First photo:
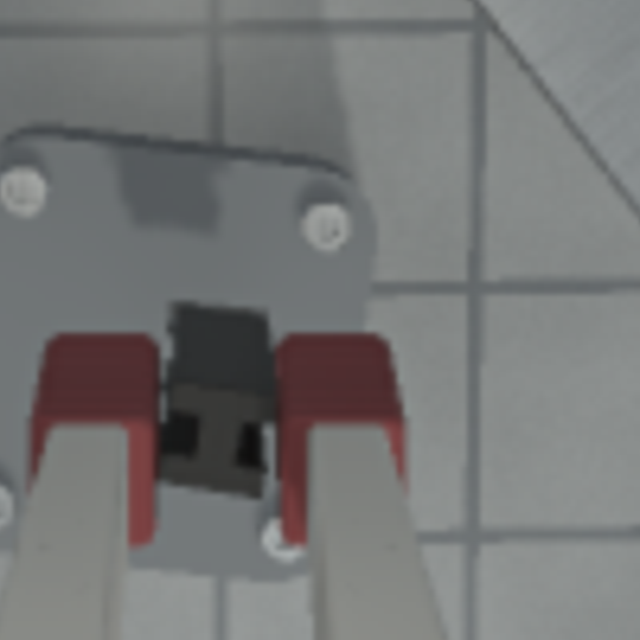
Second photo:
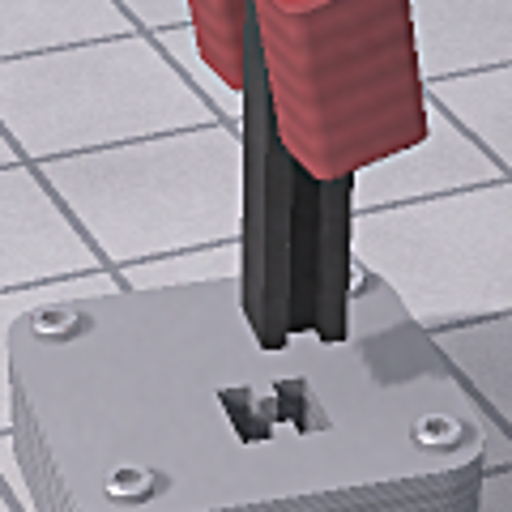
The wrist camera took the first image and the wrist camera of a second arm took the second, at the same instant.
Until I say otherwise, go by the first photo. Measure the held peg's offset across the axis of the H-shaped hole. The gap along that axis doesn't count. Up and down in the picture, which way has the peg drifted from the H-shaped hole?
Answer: Up

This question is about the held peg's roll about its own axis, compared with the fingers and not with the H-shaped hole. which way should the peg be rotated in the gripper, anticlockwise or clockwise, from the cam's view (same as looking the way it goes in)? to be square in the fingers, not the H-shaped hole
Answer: anticlockwise

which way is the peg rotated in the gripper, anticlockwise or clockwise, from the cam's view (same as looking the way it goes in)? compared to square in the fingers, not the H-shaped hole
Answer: clockwise

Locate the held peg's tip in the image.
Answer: (216, 353)

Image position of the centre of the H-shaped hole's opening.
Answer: (213, 352)

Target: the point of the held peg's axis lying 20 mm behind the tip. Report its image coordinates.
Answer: (217, 397)

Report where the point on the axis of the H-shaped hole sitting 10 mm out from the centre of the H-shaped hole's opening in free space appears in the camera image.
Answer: (215, 371)

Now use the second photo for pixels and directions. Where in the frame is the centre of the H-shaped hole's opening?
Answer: (274, 409)

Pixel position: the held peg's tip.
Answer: (293, 325)

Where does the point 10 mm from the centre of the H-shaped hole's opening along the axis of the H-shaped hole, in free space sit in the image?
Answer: (277, 325)

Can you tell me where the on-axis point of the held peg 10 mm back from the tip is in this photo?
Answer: (295, 235)

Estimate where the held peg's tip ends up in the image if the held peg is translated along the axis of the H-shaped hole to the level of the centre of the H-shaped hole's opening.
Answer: (290, 406)

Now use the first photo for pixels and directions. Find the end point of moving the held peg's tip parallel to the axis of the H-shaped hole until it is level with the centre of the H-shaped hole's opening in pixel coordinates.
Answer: (214, 334)
